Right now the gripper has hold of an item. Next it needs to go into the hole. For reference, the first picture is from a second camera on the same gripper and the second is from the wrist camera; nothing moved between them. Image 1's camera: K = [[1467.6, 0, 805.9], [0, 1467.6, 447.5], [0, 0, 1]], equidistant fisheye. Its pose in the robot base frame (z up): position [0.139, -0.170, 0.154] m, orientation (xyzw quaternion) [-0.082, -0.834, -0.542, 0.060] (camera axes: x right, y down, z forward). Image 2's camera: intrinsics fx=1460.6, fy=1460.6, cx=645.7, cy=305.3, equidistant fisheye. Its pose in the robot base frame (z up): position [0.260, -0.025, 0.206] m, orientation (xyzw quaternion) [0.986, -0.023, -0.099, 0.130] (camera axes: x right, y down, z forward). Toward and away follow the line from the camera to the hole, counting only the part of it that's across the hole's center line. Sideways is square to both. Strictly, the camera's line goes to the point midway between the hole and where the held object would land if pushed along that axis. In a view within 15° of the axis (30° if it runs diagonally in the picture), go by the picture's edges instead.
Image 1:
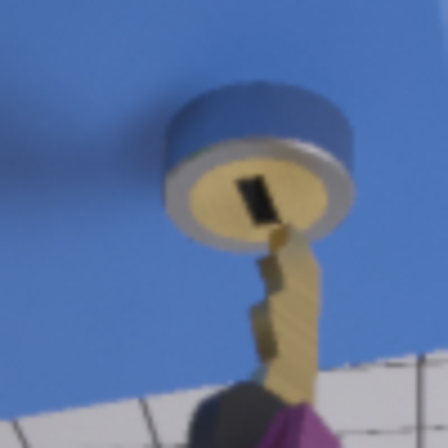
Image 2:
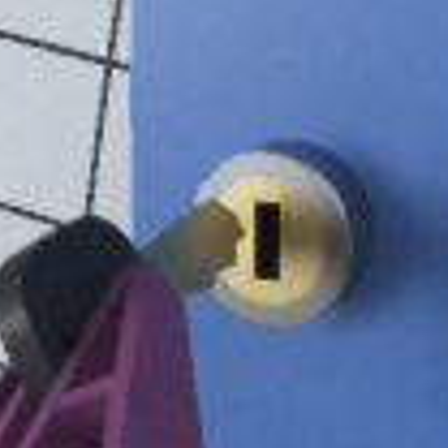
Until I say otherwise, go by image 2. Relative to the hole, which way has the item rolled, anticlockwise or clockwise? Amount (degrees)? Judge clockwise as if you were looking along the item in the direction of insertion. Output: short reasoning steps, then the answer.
Across its tip, its midline runs from (227, 218) to (237, 238)
Matched to the hole, that would run from (231, 217) to (232, 239)
So it's rolled about 26° anticlockwise
So: 26° anticlockwise
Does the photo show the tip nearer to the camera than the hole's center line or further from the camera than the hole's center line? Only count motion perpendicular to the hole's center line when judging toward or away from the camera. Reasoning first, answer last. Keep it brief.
Image 2: tip at (232, 228), hole at (266, 241)
Image 1: tip at (287, 233), hole at (258, 201)
Let g be the gap along the axis, d the offset away from image 2's camera, and s the offset downward in image 2
s ≈ -2.9 mm
In image 2 it looks 2.7 mm out along the axis: 0.48 g + 0.88 d + 0.02 s = 2.7
In image 1 it looks 3.3 mm out along the axis: 0.81 g - 0.41 d - 0.42 s = 3.3
Solving: g = 3.3 mm, d = 1.4 mm
So: further
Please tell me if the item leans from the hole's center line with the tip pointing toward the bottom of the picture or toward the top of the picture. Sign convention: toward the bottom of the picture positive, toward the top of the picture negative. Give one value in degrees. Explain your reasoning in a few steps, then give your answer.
Tip at (232, 228)
30 mm back along its center line: (101, 329)
If it were straight, that would be at (87, 299)
The difference has a component of 33.2 px toward the bottom of the picture
At about 10.97 px/mm, that's 33.2 / 10.97 = 3.0 mm
Its rear end leans asin(3.0 / 30) = 6° that way, so its tip points toward the top of the picture
So: -6
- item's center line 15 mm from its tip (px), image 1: (279, 353)
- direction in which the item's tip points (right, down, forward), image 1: [-0.15, -0.86, 0.49]
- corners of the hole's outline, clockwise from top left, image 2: (253, 200), (279, 202), (279, 281), (253, 278)
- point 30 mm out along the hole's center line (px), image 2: (130, 313)
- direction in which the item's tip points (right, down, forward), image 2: [0.15, -0.35, 0.92]
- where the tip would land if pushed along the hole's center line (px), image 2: (245, 222)
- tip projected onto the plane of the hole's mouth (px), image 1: (287, 207)
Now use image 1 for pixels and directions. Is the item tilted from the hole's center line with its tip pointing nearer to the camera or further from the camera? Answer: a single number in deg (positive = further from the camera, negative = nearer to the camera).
4
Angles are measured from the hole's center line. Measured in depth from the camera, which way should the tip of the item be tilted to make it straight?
Toward the camera
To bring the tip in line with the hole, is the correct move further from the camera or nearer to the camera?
nearer
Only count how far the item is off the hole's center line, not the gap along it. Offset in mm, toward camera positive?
-1.2 mm
